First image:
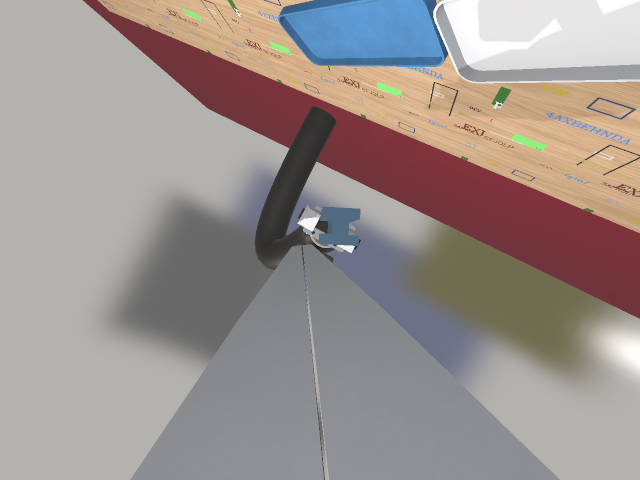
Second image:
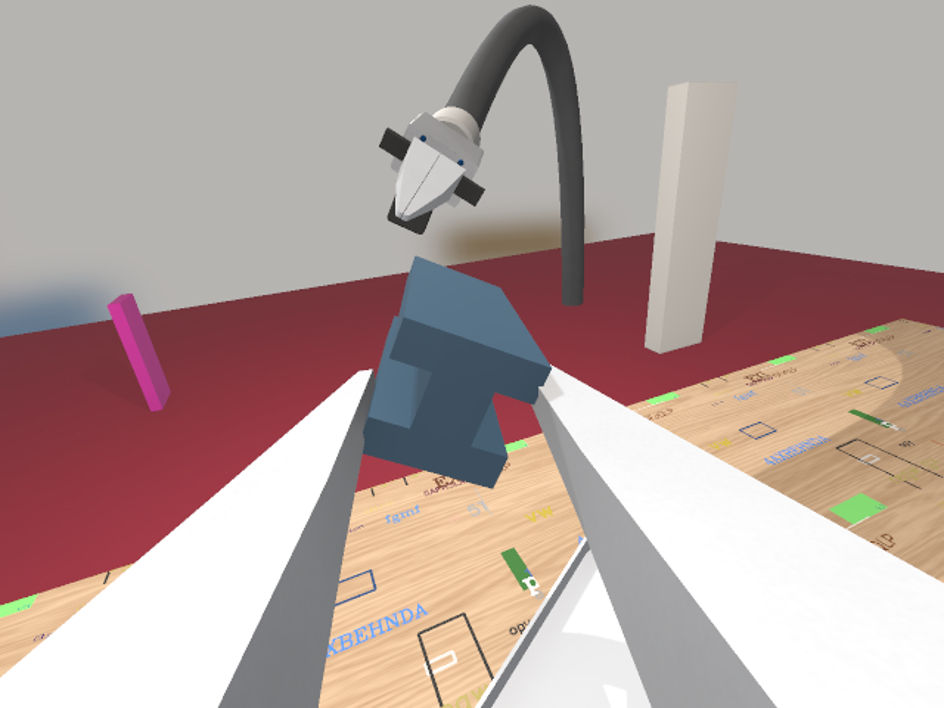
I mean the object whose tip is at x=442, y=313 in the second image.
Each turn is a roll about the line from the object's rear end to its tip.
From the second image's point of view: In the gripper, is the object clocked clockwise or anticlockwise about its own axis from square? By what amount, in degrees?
26° clockwise
